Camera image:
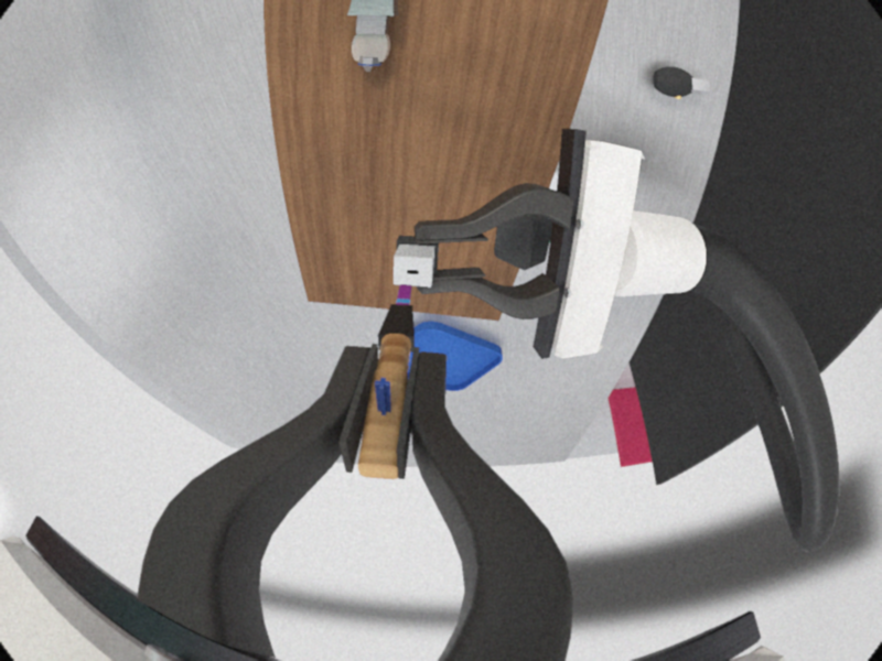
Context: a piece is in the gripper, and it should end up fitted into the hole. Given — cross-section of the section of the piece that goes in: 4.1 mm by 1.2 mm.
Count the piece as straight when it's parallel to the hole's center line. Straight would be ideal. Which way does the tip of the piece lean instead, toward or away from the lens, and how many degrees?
Toward the lens, 4°
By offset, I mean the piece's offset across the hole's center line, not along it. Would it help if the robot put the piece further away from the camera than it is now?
Yes
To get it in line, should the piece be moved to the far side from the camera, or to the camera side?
To the far side from the camera, 1.1 mm.
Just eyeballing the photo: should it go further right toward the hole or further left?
It should go further right.
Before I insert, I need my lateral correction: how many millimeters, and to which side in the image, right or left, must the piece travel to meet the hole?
0.9 mm, right
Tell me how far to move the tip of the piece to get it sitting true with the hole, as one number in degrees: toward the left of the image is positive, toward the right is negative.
-4°
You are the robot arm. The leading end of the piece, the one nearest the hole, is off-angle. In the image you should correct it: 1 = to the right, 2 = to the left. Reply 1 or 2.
1
